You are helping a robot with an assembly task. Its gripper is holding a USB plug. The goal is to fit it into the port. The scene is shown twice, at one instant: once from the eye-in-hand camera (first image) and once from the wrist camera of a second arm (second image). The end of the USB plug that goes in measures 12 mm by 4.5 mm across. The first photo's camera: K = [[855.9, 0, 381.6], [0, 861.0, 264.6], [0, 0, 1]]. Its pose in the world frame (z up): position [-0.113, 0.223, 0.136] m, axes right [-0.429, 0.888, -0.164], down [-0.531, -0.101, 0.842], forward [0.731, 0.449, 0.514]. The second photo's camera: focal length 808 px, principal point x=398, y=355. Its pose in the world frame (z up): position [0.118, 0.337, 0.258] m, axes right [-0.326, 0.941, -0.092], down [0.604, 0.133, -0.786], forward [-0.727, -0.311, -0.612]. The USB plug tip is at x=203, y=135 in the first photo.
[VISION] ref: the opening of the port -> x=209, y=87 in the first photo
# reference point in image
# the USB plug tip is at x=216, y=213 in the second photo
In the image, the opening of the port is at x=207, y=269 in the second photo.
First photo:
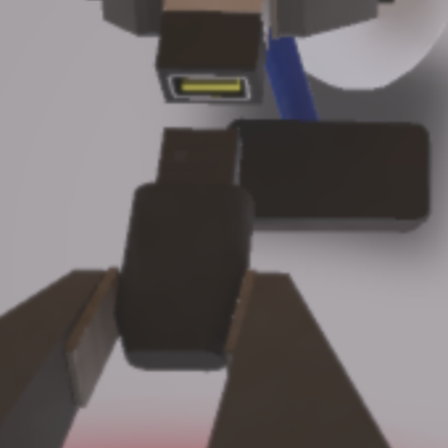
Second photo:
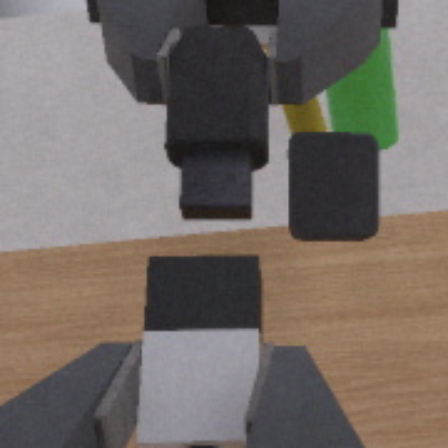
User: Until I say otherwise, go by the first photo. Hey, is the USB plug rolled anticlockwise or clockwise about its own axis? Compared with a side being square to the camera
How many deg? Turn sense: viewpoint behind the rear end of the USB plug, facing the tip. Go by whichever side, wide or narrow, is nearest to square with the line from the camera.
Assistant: 13° anticlockwise
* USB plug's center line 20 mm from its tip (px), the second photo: x=218, y=120
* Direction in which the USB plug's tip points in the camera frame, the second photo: [0.07, 0.92, -0.38]
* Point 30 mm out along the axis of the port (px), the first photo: x=190, y=238
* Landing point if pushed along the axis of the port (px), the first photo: x=210, y=74
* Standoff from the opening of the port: 12.9 mm

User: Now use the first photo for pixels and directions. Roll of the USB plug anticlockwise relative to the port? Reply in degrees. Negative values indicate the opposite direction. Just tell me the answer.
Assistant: 0

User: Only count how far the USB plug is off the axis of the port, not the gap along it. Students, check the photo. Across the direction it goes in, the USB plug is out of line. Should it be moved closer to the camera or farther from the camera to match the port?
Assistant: Farther
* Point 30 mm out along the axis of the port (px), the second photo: x=212, y=120
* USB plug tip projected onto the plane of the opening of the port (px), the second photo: x=214, y=279
